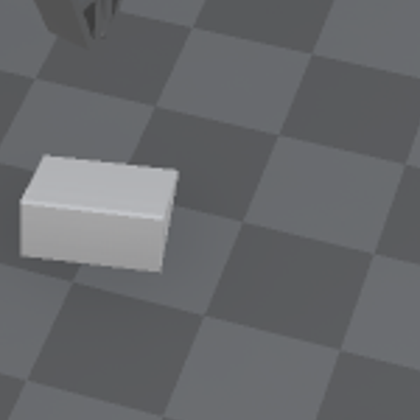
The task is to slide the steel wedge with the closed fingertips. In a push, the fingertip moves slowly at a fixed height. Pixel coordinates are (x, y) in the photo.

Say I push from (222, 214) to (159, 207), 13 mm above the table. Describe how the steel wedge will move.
It slides along with almost no turn.
